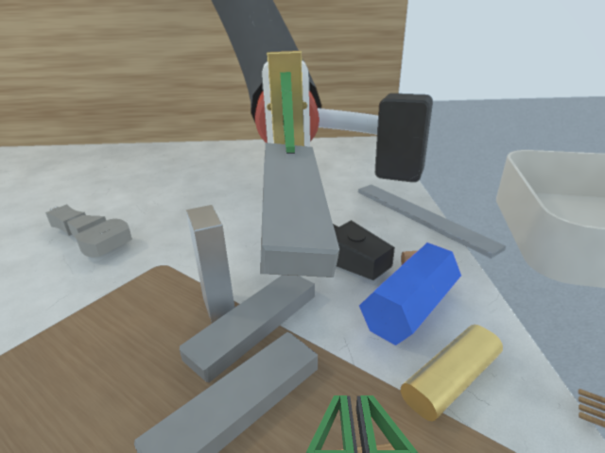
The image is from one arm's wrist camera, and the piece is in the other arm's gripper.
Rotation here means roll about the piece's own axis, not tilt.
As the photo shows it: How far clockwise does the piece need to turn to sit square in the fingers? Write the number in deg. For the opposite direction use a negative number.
-9
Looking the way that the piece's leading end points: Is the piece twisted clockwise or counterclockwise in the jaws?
counterclockwise
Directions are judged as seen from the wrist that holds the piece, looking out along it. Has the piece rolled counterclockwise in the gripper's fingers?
yes
